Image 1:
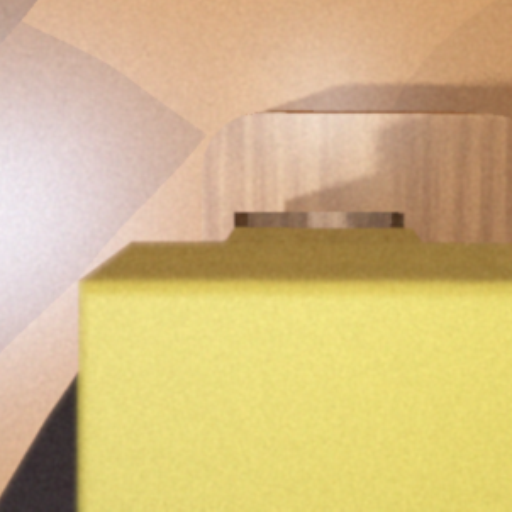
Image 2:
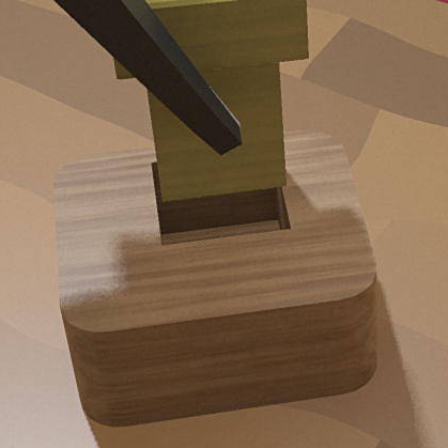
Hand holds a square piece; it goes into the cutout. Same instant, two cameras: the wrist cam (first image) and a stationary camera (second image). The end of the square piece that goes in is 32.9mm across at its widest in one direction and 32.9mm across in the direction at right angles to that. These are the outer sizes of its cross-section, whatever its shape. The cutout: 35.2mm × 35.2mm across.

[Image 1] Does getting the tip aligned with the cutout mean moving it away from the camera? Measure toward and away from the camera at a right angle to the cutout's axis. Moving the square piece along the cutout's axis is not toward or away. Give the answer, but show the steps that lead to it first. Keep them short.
Image 1: tip at [323, 314], cutout at [319, 296]
Image 2: tip at [218, 157], cutout at [219, 194]
Let g be the gap along the axis, d the offset away from image 1's camera, and s the offset to the right in image 1
s ≈ 0.8 mm
In image 1 it looks 3.2 mm out along the axis: 0.27 g + 0.96 d - 0.01 s = 3.2
In image 2 it looks 10.1 mm out along the axis: 0.75 g - 0.03 d - 0.66 s = 10.1
Solving: g = 14.1 mm, d = -0.6 mm
Answer: Yes

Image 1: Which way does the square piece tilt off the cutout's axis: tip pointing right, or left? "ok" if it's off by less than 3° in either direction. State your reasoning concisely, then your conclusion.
Tip at [323, 314]
50 mm back along its center line: [322, 444]
If it were straight, that would be at [323, 443]
The difference has a component of 1.4 px left
At about 8.57 px/mm, that's 1.4 / 8.57 = 0.2 mm
Its rear end leans asin(0.2 / 50) = 0° that way
Answer: ok
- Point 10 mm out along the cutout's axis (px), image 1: [318, 311]
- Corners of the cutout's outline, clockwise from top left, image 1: [234, 211], [404, 212], [403, 381], [233, 381]
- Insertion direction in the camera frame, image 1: [-0.01, -0.01, 1.00]
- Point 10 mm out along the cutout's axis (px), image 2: [216, 167]
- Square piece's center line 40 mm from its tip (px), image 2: [206, 36]
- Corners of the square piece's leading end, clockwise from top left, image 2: [157, 129], [266, 117], [281, 186], [167, 201]
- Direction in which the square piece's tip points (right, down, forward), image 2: [-0.02, 0.72, 0.69]
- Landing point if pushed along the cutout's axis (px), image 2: [222, 196]
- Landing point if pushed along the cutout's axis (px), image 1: [323, 293]
